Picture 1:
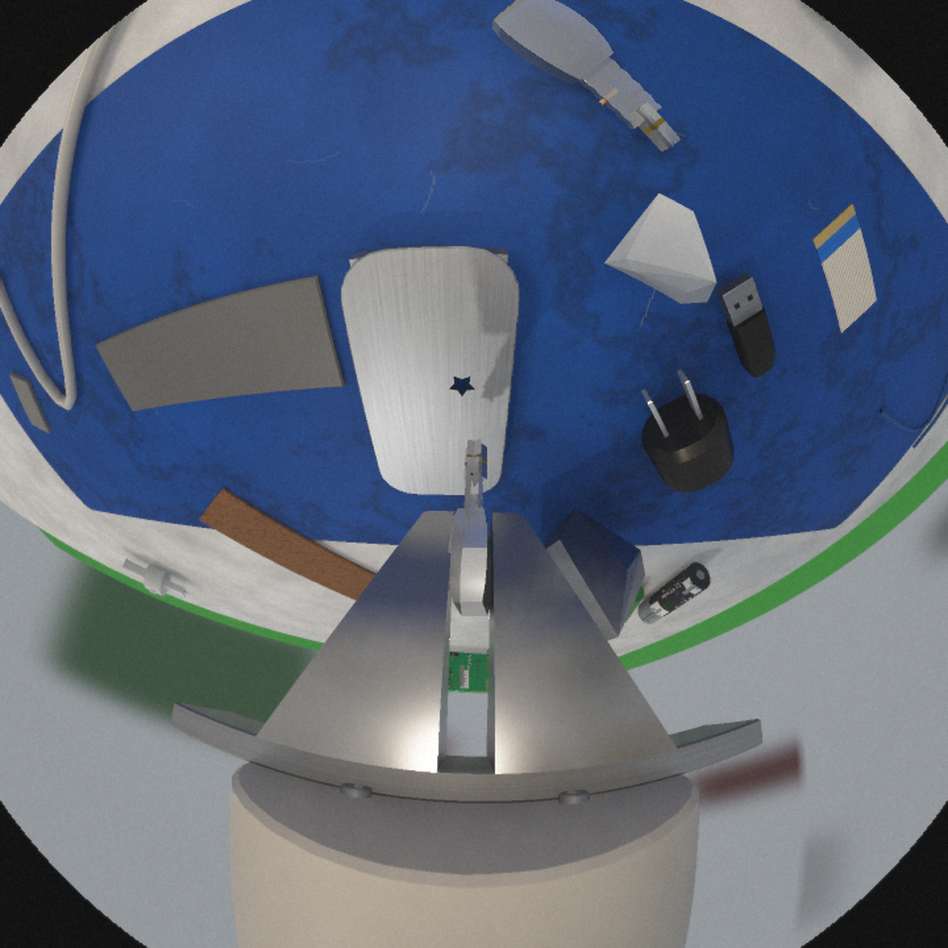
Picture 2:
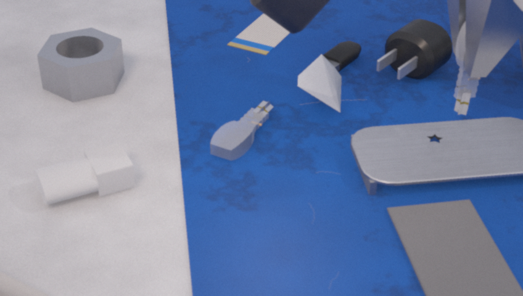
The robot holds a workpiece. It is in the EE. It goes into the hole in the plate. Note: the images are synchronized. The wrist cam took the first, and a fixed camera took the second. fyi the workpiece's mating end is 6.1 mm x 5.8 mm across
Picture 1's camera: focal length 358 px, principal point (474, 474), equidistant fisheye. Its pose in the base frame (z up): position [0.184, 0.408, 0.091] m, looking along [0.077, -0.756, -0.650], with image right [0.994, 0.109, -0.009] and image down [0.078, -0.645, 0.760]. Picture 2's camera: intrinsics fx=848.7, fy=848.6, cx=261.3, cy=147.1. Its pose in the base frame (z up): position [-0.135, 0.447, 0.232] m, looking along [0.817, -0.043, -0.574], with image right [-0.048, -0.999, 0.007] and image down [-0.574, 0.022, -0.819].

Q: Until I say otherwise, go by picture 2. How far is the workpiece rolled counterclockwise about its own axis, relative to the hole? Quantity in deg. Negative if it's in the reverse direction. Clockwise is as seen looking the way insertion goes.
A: +9
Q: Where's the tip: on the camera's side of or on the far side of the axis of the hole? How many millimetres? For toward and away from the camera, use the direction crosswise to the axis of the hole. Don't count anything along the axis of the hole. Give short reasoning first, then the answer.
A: Picture 2: tip at (460, 111), hole at (434, 138)
Picture 1: tip at (475, 444), hole at (462, 385)
Let g be the gap along the axis, d the offset away from picture 2's camera, and s the offset to the right in picture 2
s ≈ 9.8 mm
In picture 2 it looks 14.0 mm out along the axis: 0.83 g + 0.55 d - 0.01 s = 14.0
In picture 1 it looks 4.8 mm across the axis (right is positive): 0.94 d - 0.34 s = 4.8
Solving: g = 11.3 mm, d = 8.7 mm
=> far side, 8.7 mm
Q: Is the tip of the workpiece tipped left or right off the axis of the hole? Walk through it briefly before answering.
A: Tip at (460, 111)
10 mm back along its center line: (465, 93)
If it were straight, that would be at (464, 93)
The difference has a component of 1.1 px right
At about 2.24 px/mm, that's 1.1 / 2.24 = 0.5 mm
Its tail end leans asin(0.5 / 10) = 3° that way, so its tip points left
=> left
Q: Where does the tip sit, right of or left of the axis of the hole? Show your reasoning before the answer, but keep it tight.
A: Tip at (460, 111), hole at (434, 138)
Gap along the axis ≈ 11.1 mm
Pushed straight in, it lands at (457, 131)
Its miss has a component of 21.4 px right
Scale that way ≈ 2.18 px/mm
Offset = 21.4 / 2.18 = 9.8 mm
=> right
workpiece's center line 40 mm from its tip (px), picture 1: (472, 580)
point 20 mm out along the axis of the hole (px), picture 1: (459, 433)
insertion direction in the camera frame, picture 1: [0.01, -0.76, 0.65]
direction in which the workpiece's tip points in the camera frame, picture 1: [0.02, -0.79, 0.61]
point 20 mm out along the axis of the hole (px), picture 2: (440, 102)
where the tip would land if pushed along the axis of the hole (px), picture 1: (475, 419)
